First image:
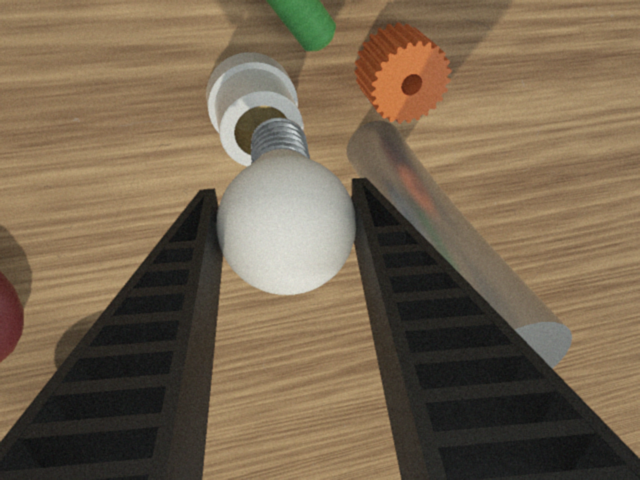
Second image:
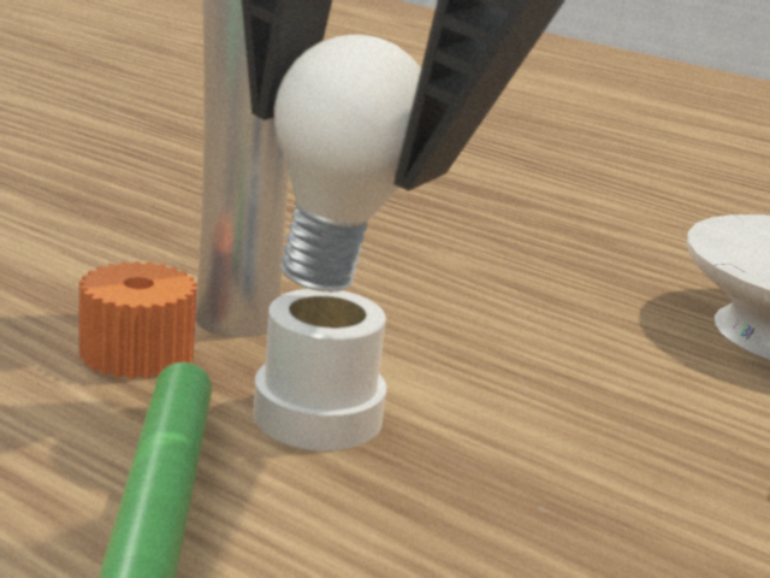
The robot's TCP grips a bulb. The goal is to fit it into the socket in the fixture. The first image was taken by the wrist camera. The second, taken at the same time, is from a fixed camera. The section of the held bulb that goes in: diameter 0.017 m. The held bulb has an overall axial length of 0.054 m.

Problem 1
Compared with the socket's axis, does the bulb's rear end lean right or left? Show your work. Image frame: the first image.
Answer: Leading end at (278, 141)
50 mm back along its center line: (290, 262)
If it were straight, that would be at (319, 248)
The difference has a component of 32.3 px left
At about 4.4 px/mm, that's 32.3 / 4.4 = 7.3 mm
Its rear end leans asin(7.3 / 50) = 8° that way, so its leading end points right
Final answer: Left
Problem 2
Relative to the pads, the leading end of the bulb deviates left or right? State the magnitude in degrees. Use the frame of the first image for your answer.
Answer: Left, 2°
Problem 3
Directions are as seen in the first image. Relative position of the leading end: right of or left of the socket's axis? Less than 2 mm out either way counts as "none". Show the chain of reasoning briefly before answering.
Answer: Leading end at (278, 141), socket at (262, 132)
Gap along the axis ≈ 7.7 mm
Pushed straight in, it lands at (274, 129)
Its miss has a component of 11.9 px right
Scale that way ≈ 3.21 px/mm
Offset = 11.9 / 3.21 = 3.7 mm
Final answer: Right
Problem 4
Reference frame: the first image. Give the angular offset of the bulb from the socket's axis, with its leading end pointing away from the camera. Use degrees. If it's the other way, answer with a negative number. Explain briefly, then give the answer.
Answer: If it were straight, the bulb would be seen about 31° from end-on
It's seen about 33° from end-on
Its rear end leans 33 - 31 = 2° away from the camera, so its leading end points toward the camera
Final answer: -2
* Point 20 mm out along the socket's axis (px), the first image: (274, 166)
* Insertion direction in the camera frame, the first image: [-0.24, -0.64, 0.73]
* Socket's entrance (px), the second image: (327, 311)
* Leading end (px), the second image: (315, 275)
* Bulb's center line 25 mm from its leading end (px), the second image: (342, 172)
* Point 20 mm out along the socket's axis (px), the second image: (335, 228)
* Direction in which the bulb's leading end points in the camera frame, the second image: [-0.25, 0.88, 0.41]
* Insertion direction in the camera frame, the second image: [-0.11, 0.91, 0.39]
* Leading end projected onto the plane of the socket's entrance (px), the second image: (313, 307)
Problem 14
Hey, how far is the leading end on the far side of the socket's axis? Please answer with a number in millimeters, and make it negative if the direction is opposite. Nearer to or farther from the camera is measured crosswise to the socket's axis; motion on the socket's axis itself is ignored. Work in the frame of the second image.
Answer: +1.6
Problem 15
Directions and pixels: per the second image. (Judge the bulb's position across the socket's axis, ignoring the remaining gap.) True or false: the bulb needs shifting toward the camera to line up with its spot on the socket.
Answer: True
